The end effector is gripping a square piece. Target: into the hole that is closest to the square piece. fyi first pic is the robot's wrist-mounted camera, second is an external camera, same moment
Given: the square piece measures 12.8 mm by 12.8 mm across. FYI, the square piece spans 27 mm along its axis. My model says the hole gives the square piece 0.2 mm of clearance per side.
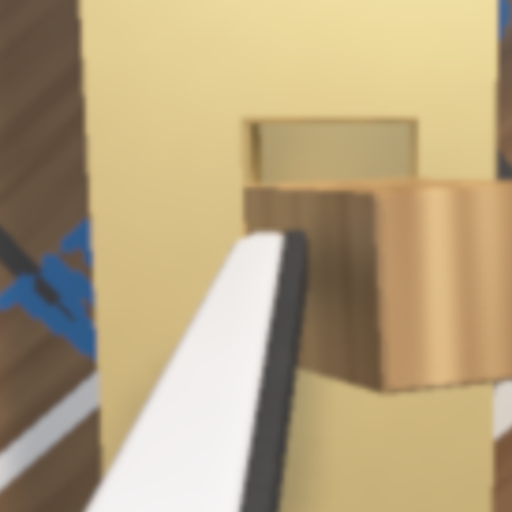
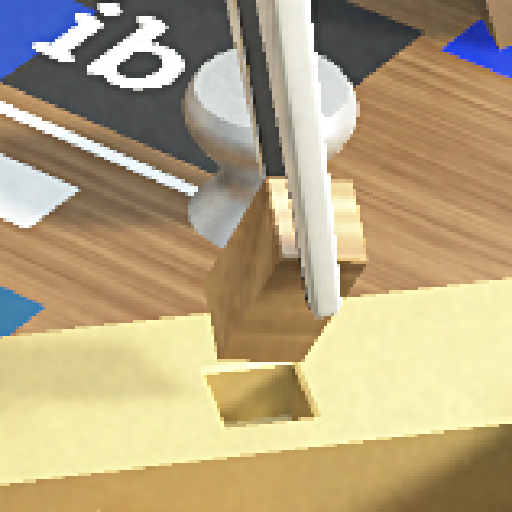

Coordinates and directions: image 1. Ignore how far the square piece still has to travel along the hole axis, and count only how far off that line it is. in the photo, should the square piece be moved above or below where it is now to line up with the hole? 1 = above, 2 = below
1

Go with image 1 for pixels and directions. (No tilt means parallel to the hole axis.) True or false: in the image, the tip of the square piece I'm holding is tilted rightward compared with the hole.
False

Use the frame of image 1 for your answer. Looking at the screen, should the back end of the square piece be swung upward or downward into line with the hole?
downward

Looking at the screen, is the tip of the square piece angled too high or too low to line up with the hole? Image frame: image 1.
Too low
